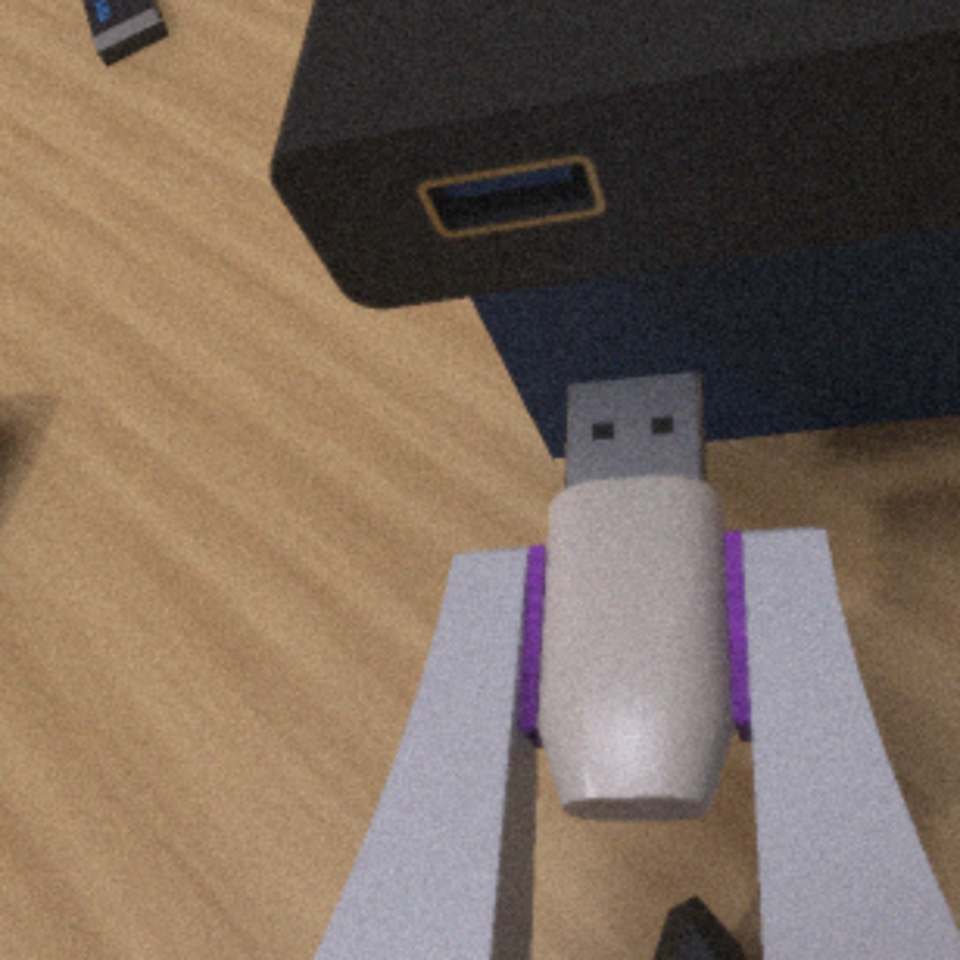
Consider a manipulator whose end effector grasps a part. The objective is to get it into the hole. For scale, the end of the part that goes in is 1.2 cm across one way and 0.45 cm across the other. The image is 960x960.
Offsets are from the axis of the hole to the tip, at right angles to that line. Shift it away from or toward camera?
Toward
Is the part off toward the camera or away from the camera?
away from the camera
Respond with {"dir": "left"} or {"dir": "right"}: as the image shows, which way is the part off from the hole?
{"dir": "right"}
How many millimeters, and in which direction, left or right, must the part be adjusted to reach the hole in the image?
11.1 mm, left
